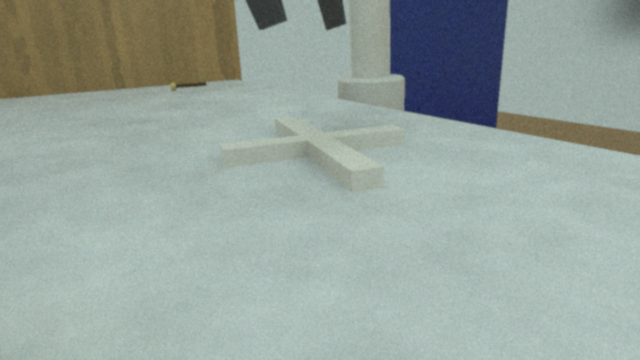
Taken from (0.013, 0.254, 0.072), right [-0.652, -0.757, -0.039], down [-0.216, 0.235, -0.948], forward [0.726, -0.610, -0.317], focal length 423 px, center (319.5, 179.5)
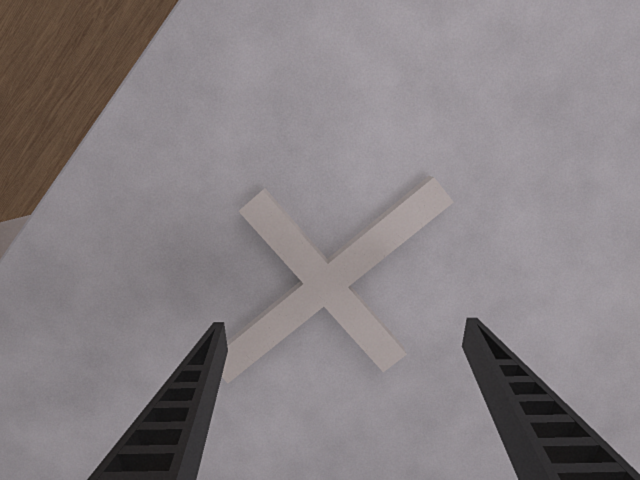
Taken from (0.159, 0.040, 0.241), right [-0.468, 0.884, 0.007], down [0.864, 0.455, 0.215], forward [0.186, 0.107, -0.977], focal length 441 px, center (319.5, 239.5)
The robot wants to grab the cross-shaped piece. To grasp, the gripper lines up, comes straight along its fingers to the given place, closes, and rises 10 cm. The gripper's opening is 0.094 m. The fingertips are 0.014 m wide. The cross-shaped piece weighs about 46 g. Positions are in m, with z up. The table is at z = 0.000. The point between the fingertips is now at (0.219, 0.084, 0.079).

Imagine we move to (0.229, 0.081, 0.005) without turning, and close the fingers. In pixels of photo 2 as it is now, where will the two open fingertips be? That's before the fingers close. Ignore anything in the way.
(239, 292) and (406, 289)

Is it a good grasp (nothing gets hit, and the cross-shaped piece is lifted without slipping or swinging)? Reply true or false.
true
